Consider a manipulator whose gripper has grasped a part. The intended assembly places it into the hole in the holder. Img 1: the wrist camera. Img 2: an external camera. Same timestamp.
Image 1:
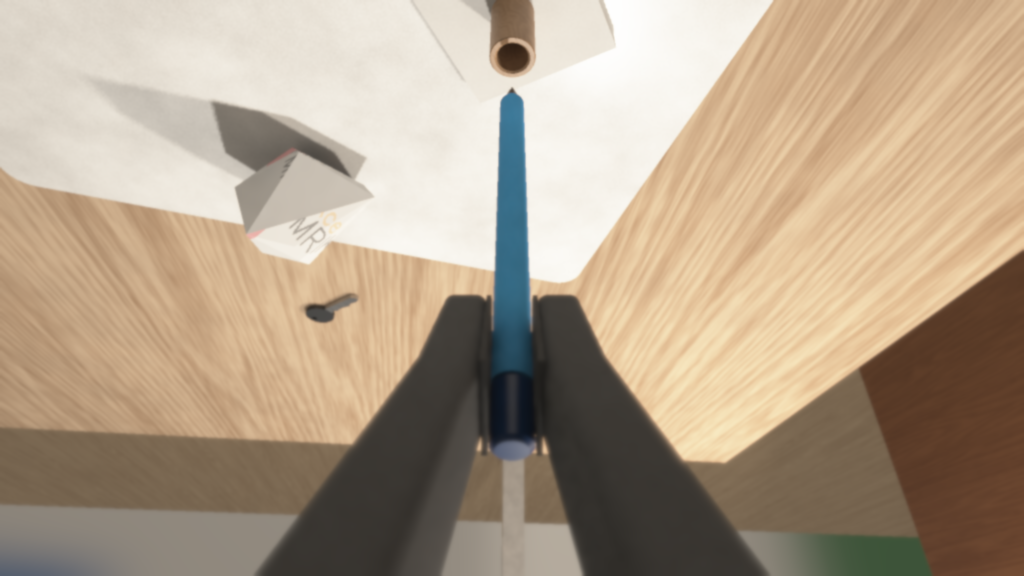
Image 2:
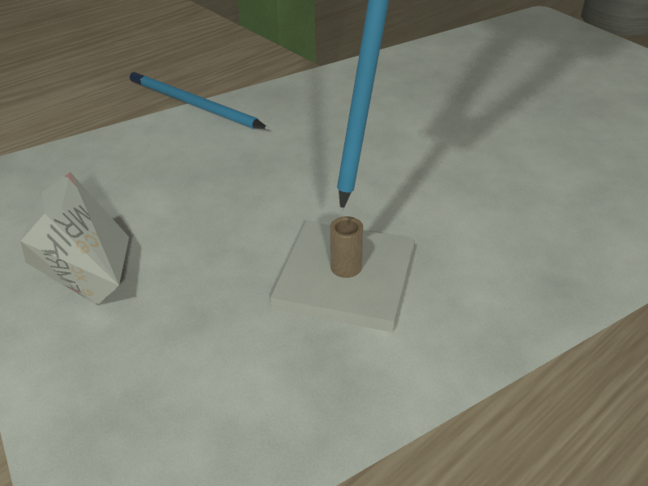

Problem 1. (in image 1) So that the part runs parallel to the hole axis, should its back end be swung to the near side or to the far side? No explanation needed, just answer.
far side

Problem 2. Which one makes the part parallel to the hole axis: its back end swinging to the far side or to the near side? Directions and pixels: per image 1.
far side

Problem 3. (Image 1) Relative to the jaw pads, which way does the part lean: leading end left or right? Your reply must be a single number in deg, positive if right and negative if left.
0.0

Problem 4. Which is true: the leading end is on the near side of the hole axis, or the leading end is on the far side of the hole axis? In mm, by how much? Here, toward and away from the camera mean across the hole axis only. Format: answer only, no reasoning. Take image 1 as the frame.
4.2 mm to the far side
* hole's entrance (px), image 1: (512, 58)
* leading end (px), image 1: (512, 87)
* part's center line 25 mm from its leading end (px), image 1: (512, 120)
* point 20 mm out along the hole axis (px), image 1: (512, 93)
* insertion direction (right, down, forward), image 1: [0.00, -0.83, 0.56]
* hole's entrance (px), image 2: (346, 226)
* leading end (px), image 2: (341, 212)
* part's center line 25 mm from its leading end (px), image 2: (349, 166)
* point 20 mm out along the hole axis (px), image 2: (347, 195)
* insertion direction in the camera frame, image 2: [0.01, 0.75, 0.66]
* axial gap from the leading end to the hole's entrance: 11.5 mm
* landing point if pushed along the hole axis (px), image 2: (341, 230)
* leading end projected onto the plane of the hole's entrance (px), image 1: (512, 68)
